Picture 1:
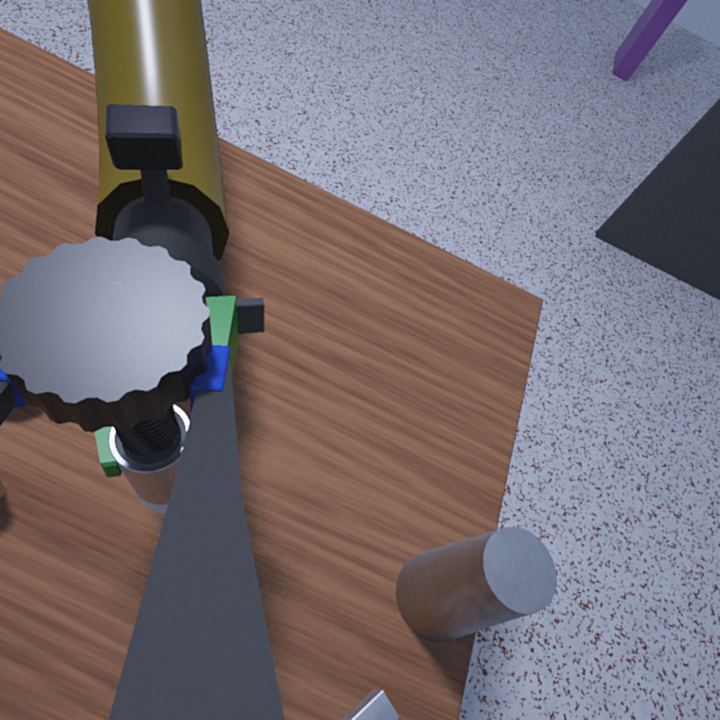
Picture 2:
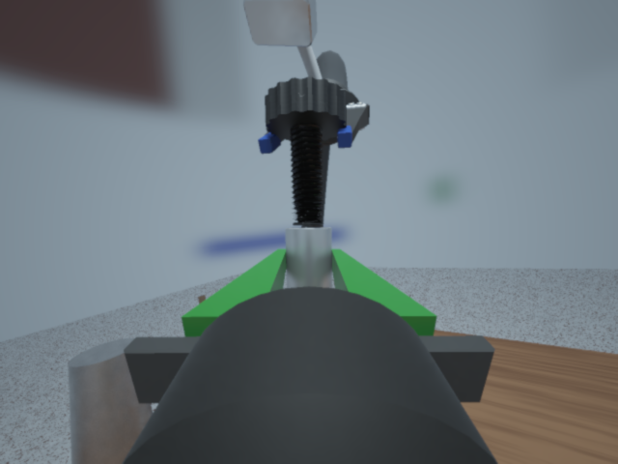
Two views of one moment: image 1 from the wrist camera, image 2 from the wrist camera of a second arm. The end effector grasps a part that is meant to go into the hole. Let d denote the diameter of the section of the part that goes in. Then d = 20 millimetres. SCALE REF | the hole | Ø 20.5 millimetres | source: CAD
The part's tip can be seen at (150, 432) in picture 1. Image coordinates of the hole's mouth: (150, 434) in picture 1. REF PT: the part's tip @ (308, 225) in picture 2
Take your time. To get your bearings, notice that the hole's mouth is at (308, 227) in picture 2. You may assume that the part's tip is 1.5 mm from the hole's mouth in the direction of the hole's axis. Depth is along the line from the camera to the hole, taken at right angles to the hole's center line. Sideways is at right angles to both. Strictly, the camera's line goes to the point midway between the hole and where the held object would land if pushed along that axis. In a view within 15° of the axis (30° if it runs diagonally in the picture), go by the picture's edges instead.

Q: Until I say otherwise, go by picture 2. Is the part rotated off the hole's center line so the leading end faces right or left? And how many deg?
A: 0 deg
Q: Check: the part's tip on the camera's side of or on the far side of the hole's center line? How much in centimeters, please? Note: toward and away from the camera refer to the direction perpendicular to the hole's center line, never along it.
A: 0.02 cm to the camera's side
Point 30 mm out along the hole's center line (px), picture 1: (136, 397)
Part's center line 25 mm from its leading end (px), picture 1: (138, 402)
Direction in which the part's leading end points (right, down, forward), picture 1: [-0.19, 0.51, 0.84]
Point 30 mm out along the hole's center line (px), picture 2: (307, 178)
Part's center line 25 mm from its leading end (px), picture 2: (307, 183)
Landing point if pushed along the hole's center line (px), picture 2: (308, 227)
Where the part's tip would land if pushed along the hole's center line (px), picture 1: (151, 434)
